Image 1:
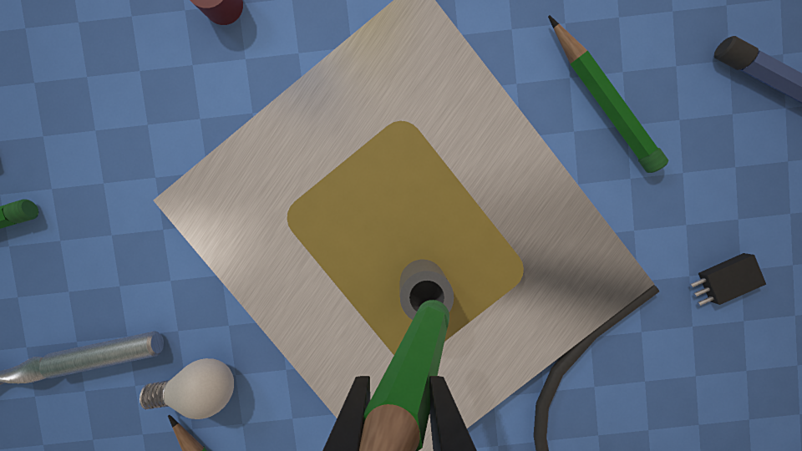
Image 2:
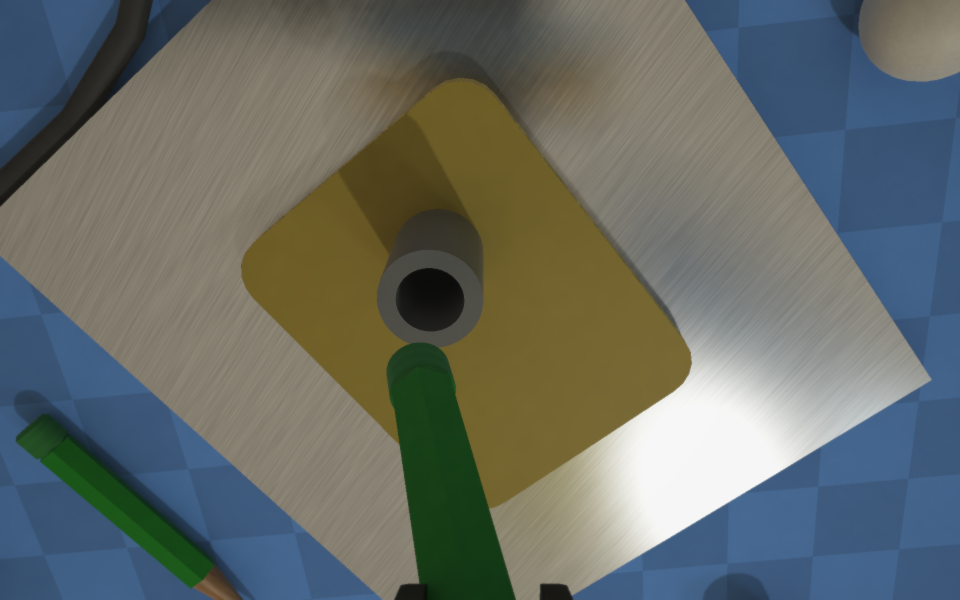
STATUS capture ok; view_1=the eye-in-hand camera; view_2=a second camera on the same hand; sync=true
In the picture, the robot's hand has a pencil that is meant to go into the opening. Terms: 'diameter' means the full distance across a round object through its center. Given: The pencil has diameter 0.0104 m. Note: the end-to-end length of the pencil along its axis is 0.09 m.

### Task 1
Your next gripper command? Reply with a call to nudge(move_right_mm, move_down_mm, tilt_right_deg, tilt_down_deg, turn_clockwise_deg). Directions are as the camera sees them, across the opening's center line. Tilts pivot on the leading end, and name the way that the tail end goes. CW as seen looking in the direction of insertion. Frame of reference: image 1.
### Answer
nudge(-0.3, 1.1, 11, 1, 0)

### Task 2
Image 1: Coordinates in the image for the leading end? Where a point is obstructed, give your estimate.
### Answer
(433, 315)

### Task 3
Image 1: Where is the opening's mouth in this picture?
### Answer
(426, 297)

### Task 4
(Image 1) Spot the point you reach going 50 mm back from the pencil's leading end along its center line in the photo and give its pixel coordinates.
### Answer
(408, 385)

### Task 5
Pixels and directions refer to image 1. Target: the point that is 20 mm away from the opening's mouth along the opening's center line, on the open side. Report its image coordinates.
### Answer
(431, 312)

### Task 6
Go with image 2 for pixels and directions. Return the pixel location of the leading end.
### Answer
(417, 368)

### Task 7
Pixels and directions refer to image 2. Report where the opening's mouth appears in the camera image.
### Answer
(430, 300)

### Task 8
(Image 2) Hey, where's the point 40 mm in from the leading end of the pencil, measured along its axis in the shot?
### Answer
(453, 531)

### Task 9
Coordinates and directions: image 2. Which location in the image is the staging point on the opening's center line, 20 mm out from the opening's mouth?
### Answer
(422, 344)

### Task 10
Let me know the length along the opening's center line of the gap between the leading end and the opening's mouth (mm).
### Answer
27 mm

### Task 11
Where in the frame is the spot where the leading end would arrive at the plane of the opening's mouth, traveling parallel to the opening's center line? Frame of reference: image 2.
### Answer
(428, 305)

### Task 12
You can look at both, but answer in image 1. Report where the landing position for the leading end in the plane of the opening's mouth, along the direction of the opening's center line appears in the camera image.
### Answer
(427, 294)
